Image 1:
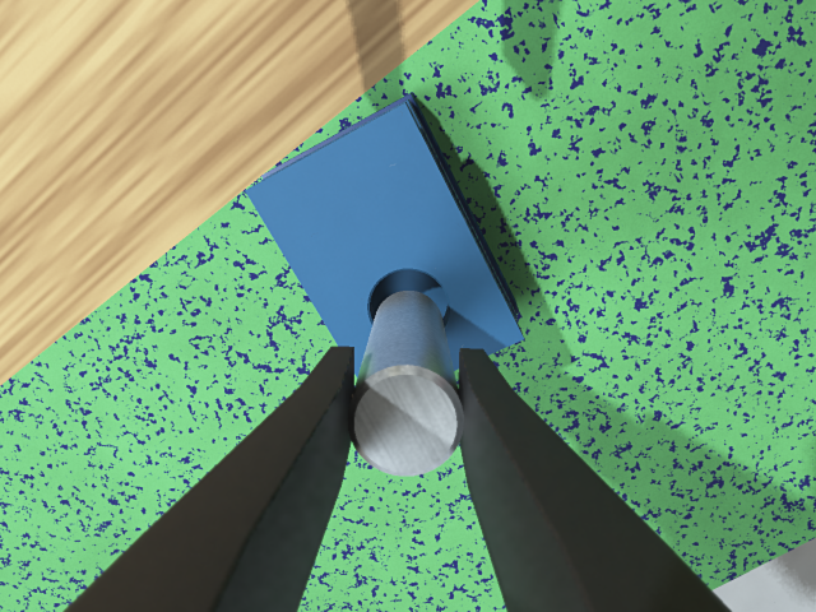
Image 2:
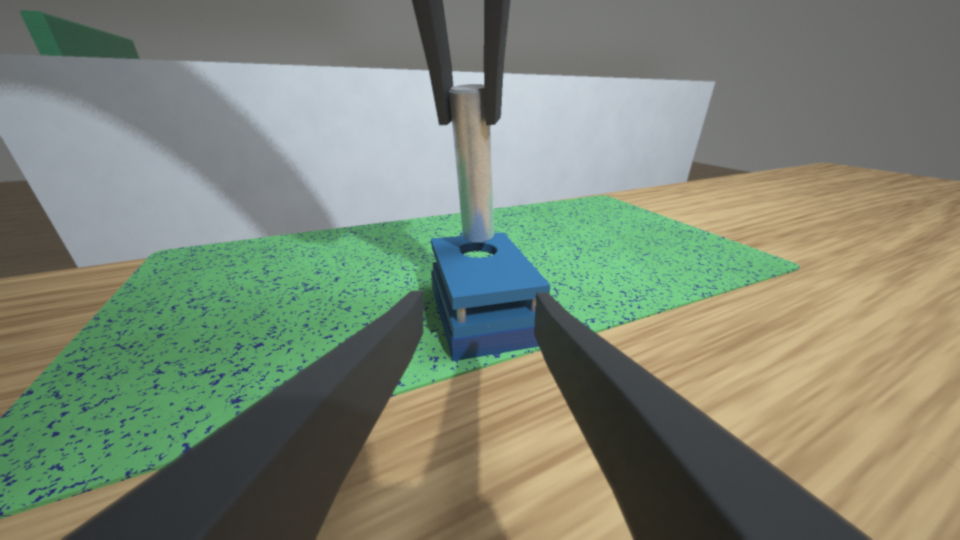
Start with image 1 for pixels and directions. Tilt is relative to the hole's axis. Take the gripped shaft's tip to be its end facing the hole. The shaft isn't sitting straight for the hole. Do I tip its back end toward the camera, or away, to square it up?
Away

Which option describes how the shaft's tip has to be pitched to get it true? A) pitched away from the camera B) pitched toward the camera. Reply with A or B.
B

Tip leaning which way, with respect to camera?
Away from the camera.

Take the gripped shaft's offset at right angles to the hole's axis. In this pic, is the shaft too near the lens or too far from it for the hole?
Too far
